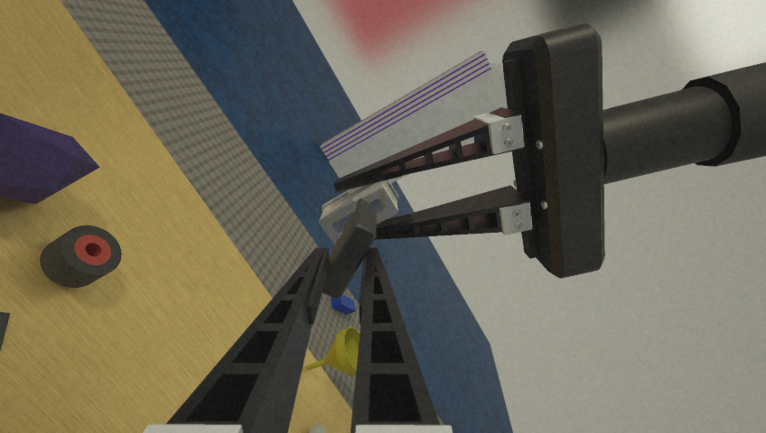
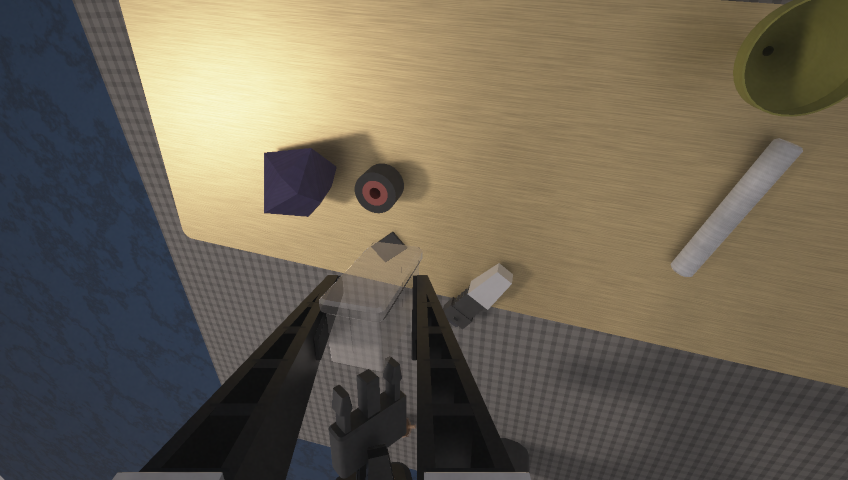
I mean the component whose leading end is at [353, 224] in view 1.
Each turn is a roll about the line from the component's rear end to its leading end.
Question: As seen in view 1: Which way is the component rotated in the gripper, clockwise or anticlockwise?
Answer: Clockwise
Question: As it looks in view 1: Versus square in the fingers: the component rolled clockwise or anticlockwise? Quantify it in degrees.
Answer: Clockwise, 29 deg
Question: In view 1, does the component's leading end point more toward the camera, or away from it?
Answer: Away
